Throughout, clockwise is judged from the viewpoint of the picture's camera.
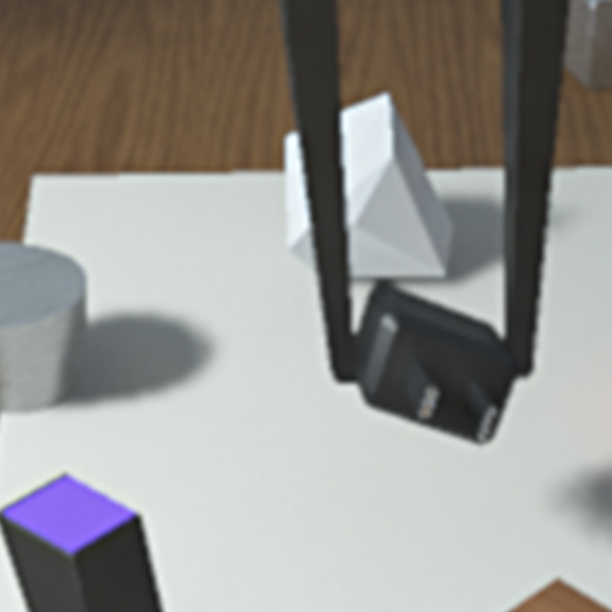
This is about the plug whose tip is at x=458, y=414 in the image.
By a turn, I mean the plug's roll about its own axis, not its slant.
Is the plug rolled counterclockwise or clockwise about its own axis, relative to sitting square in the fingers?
Clockwise
